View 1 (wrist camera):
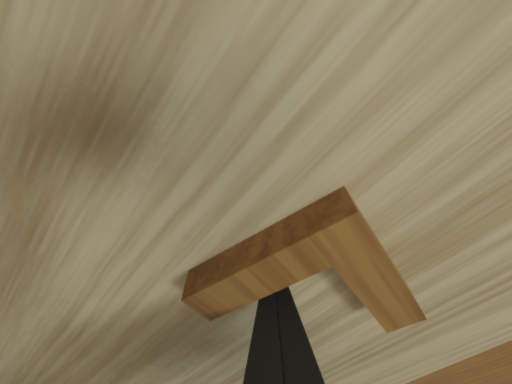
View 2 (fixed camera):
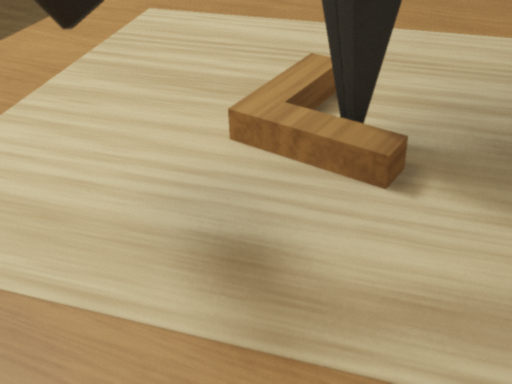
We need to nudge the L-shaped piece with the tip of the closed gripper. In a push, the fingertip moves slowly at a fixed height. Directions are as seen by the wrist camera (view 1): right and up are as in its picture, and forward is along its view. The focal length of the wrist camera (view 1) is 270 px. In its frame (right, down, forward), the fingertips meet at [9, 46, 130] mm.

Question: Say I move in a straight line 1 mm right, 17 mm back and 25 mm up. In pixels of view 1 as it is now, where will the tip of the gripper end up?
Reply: [279, 240]

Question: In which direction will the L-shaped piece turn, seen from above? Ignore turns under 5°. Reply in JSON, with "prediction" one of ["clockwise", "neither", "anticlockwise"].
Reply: {"prediction": "clockwise"}
